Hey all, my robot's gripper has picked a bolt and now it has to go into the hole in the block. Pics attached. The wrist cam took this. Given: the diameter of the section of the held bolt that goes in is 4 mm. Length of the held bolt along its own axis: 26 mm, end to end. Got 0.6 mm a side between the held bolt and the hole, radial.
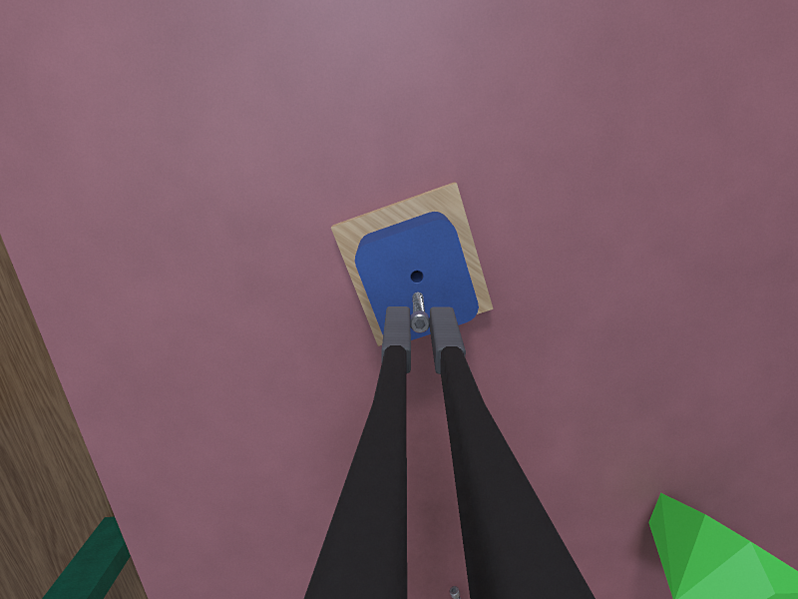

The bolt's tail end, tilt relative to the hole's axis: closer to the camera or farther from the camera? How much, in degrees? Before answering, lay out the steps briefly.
Leading end at x=417, y=297
20 mm back along its center line: x=419, y=317
If it were straight, that would be at x=421, y=317
The difference has a component of 0.4 px closer to the camera
At about 2.89 px/mm, that's 0.4 / 2.89 = 0.1 mm
Its tail end leans asin(0.1 / 20) = 0° that way
Answer: 0 degrees

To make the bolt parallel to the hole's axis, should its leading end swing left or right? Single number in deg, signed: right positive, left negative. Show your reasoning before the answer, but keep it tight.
Leading end at x=417, y=297
20 mm back along its center line: x=419, y=317
If it were straight, that would be at x=421, y=317
The difference has a component of 2.2 px left
At about 3.11 px/mm, that's 2.2 / 3.11 = 0.7 mm
Its tail end leans asin(0.7 / 20) = 2° that way, so its leading end points right
Answer: -2

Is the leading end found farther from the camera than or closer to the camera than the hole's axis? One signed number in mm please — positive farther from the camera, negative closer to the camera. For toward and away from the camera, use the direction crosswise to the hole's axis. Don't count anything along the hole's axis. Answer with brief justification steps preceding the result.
Leading end at x=417, y=297, hole at x=417, y=277
Gap along the axis ≈ 23.0 mm
Pushed straight in, it lands at x=414, y=278
Its miss has a component of 1.3 px farther from the camera
Scale that way ≈ 2.31 px/mm
Offset = 1.3 / 2.31 = 0.6 mm
Answer: +0.6
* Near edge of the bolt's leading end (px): x=416, y=292
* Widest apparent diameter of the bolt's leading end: 11 px
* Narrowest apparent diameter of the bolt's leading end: 10 px
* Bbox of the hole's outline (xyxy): [410, 270, 423, 283]
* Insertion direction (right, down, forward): [-0.02, -0.33, 0.94]
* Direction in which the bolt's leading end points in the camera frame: [0.01, -0.33, 0.94]
